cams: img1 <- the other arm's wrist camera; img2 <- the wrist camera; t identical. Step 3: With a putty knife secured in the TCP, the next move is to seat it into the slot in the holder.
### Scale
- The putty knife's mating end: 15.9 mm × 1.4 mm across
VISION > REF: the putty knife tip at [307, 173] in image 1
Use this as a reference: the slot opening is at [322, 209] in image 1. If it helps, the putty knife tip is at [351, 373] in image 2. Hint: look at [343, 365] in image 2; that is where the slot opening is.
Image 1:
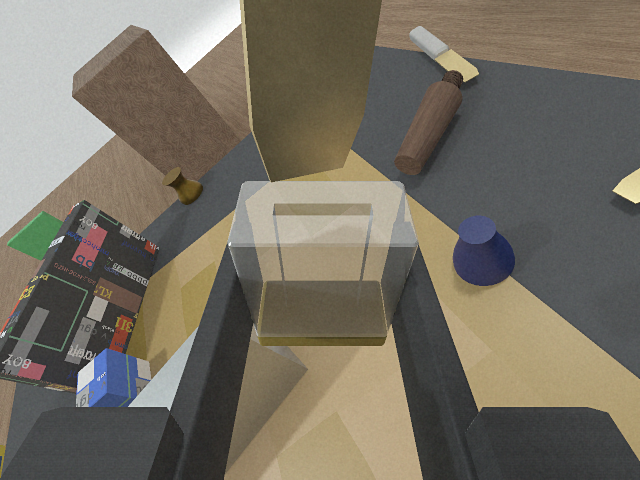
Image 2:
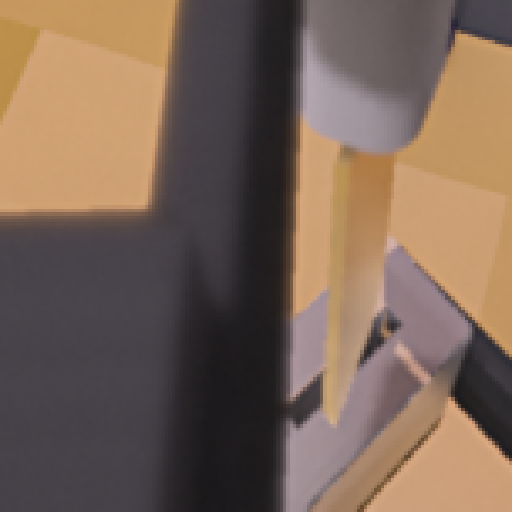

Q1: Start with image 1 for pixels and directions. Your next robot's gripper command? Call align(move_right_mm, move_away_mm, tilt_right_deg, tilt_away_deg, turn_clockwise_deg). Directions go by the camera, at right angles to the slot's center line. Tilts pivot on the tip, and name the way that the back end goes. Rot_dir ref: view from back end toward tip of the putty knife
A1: align(2.4, 3.2, -4, -6, 27)
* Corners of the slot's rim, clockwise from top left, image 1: [274, 203], [371, 203], [373, 215], [272, 215]
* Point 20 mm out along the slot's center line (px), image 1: [323, 98]
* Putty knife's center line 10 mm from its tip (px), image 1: [310, 105]
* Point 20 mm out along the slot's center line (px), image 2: [352, 305]
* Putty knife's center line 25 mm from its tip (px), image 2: [360, 260]
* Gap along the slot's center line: 10.2 mm
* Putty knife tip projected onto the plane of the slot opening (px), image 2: [347, 401]
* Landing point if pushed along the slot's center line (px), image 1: [309, 222]
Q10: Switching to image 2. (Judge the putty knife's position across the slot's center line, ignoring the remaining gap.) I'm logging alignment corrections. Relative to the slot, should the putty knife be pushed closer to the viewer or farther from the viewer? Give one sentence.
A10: It should be pushed farther from the viewer.
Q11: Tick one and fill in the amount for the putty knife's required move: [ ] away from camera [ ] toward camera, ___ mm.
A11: Away from camera, 3.8 mm
